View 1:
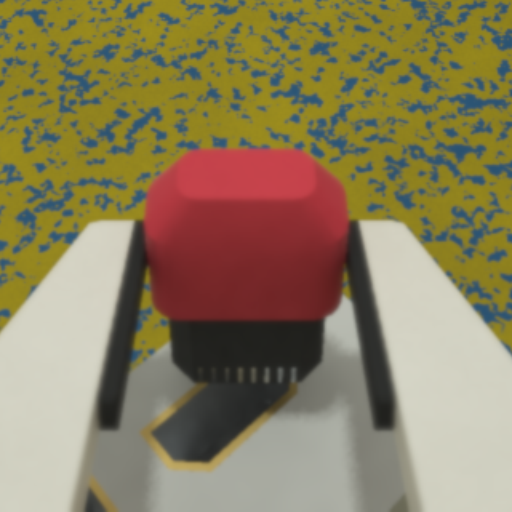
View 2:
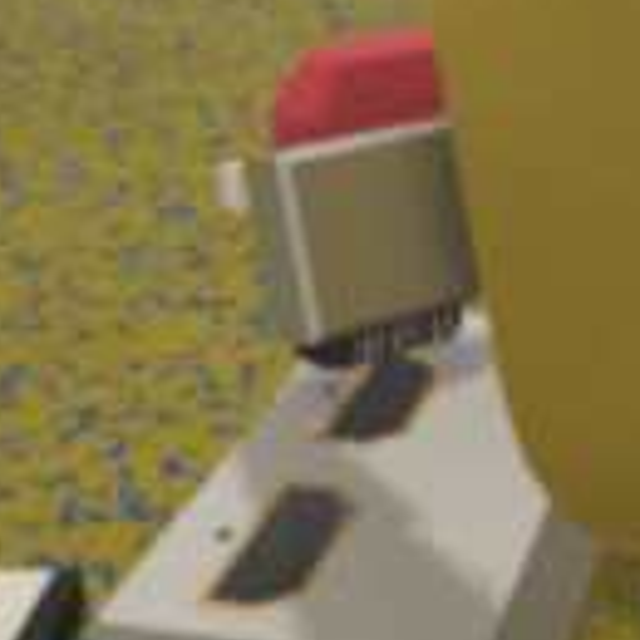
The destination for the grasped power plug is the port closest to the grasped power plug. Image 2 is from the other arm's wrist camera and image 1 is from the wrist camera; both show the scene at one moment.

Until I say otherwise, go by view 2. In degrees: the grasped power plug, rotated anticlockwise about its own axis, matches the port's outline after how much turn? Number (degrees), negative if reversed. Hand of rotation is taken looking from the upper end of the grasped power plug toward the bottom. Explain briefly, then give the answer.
Across its bottom, its midline runs from (308, 366) to (460, 320)
Matched to the port, that would run from (357, 382) to (412, 306)
So it's rolled about 42° clockwise
=> 42

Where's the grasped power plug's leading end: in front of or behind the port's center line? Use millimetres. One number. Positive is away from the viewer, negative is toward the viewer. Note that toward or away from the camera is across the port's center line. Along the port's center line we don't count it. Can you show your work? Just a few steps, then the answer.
View 2: bottom at (386, 342), port at (386, 397)
View 1: bottom at (247, 357), port at (230, 403)
Let g be the gap along the axis, d the offset away from view 2's camera, and s the offset to the right in view 2
s ≈ 0.2 mm
In view 2 it looks 6.7 mm out along the axis: 0.88 g + 0.47 d = 6.7
In view 1 it looks 2.7 mm across the axis (right is positive): 0.52 d + 0.85 s = 2.7
Solving: g = 5.0 mm, d = 4.9 mm
=> 4.9

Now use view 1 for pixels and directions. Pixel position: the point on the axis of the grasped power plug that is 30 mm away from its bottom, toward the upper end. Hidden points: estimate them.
(246, 219)

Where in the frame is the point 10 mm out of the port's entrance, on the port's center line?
(228, 363)

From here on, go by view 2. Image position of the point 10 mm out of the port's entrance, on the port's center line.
(383, 322)

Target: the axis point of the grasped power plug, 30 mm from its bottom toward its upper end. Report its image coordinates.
(379, 114)

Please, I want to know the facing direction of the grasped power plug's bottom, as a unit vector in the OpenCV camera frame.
[0.00, 0.96, 0.28]

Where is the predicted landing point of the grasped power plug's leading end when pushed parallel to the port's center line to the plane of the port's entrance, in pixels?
(387, 379)

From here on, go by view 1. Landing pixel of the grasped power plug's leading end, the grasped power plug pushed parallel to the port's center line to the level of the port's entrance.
(247, 377)

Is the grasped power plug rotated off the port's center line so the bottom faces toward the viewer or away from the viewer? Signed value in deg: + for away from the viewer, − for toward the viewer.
0
